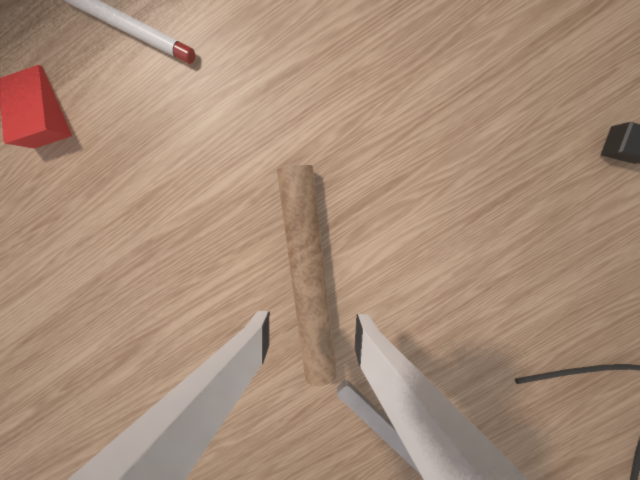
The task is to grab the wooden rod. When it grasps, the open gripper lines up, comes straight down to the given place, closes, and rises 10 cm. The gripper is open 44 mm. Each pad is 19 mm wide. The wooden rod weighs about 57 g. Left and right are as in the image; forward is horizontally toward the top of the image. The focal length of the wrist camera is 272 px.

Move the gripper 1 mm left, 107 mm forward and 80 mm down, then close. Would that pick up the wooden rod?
No.

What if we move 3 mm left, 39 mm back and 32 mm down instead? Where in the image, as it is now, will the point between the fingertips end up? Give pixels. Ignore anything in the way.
[309, 362]

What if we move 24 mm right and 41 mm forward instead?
[361, 252]

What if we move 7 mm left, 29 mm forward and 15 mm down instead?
[301, 266]

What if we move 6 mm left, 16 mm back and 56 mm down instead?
[306, 313]

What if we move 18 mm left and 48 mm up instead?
[256, 397]

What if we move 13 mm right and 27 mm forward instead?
[338, 279]

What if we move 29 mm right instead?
[369, 329]
